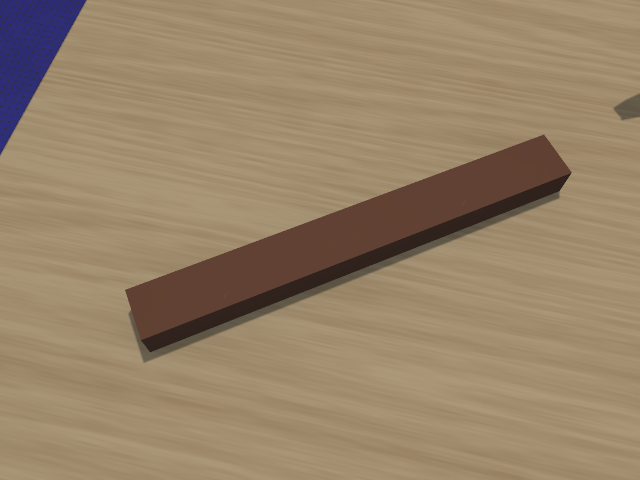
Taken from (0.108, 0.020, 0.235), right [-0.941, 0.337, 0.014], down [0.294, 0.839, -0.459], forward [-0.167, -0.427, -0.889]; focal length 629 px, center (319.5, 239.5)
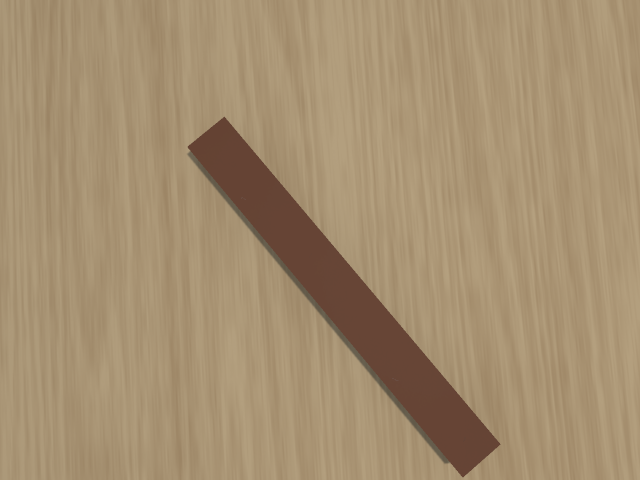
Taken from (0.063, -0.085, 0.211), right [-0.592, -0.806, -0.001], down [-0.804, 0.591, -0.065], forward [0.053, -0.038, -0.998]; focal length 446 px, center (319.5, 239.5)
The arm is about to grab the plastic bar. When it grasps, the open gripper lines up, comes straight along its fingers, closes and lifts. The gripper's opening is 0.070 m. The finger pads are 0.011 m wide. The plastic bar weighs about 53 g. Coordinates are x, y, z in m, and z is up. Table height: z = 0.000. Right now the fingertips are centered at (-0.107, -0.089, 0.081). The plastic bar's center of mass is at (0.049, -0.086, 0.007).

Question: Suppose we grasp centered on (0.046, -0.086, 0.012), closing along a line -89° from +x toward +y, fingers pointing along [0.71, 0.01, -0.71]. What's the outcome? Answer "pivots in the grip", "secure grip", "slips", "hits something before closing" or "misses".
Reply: secure grip
